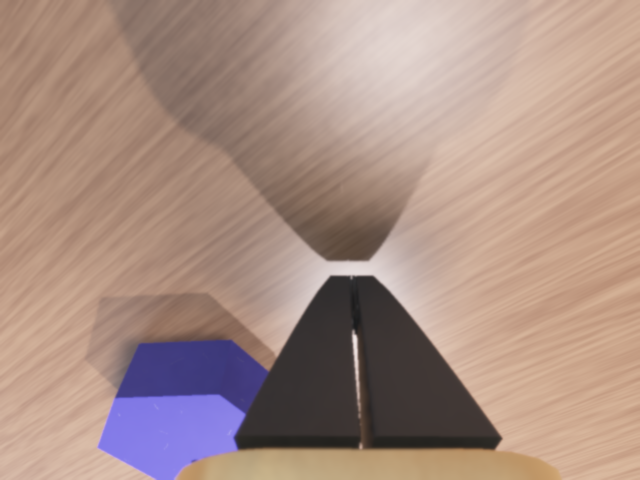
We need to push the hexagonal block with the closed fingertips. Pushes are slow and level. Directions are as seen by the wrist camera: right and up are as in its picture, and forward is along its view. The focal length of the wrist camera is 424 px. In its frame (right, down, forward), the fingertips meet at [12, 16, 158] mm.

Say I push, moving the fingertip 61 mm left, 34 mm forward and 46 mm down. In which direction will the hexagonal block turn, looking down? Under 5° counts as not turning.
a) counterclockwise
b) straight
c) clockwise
a
